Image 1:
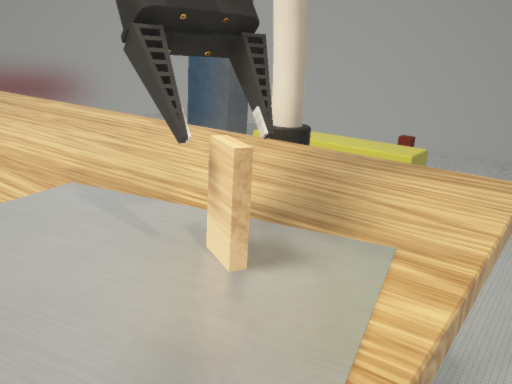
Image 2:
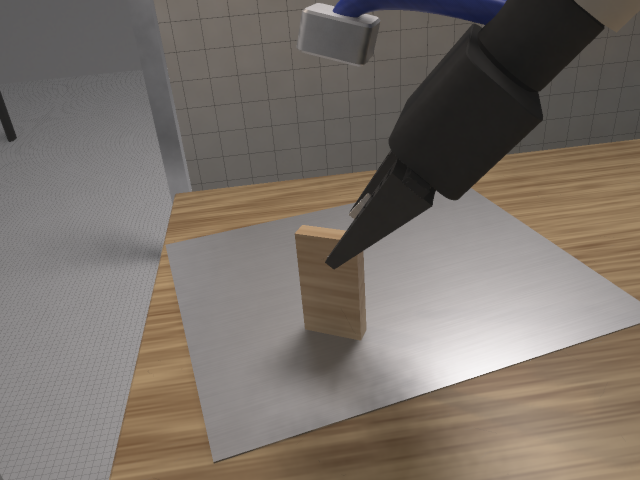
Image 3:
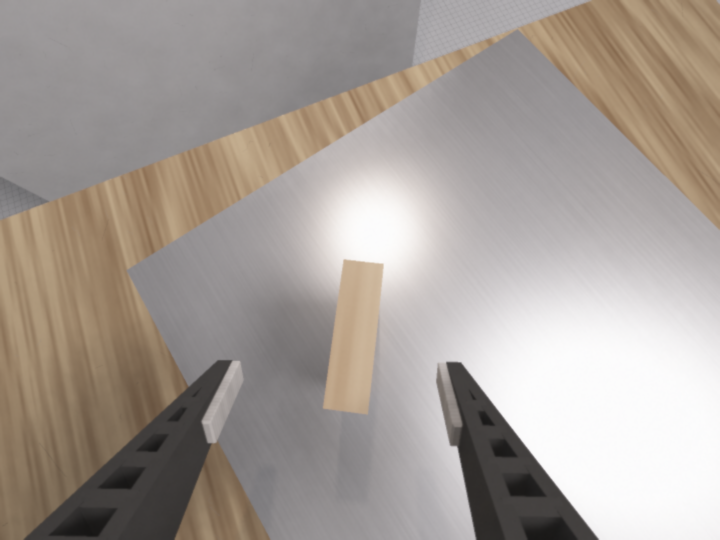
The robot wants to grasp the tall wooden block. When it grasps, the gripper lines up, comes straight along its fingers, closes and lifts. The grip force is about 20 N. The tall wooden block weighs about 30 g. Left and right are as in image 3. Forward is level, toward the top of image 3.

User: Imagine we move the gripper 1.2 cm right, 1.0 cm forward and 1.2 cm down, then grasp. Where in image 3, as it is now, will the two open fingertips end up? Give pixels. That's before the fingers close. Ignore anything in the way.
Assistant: (291, 338) and (464, 339)

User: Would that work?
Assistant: Yes

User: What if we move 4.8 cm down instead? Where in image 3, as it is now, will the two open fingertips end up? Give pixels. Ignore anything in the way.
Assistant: (280, 369) and (417, 370)

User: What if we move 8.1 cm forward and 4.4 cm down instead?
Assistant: (287, 190) and (412, 189)

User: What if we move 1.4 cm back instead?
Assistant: (238, 419) and (439, 422)

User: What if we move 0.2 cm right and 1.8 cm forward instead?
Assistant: (252, 311) and (439, 311)

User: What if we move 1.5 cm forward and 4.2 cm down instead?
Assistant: (278, 332) and (418, 332)

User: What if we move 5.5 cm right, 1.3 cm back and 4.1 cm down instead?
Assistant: (412, 402) and (562, 403)

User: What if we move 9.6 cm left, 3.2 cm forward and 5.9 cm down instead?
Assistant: (90, 299) and (209, 300)
